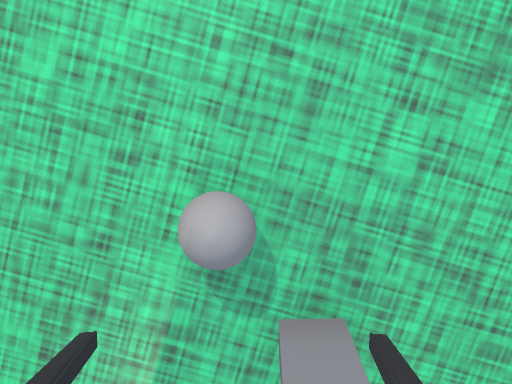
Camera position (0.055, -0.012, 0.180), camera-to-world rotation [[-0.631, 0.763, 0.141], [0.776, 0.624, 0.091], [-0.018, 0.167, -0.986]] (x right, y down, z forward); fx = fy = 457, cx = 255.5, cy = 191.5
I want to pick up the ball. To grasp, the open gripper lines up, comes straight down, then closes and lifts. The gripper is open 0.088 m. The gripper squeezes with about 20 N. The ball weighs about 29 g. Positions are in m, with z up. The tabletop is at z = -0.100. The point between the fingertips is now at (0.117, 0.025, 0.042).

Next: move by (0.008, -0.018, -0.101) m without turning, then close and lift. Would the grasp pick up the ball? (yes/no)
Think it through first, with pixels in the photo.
Open fingertips: (129, 240) and (292, 240)
Their height above the table: 0.042 m
Way in: clear.
The fingers overlap it by 0.004 m from their tips.
They meet a corner or a slope.
That's too steep for friction to hold.
Answer: no
